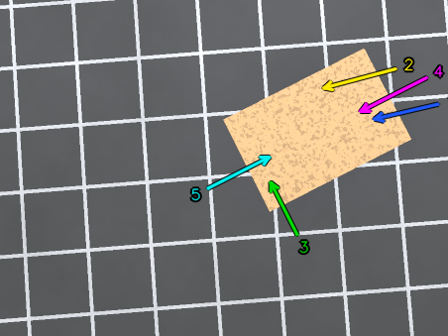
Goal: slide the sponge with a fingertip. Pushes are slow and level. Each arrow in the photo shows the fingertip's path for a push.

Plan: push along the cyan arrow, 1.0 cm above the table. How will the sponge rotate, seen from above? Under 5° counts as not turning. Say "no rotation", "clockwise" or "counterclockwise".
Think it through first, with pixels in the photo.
The push goes from [208, 188] to [269, 157].
In the photo, it goes mostly right.
The center of mass is at [316, 131].
The push's line passes through the center of mass.
Pushing right, through the center of mass, slides it with almost no turn.
Answer: no rotation
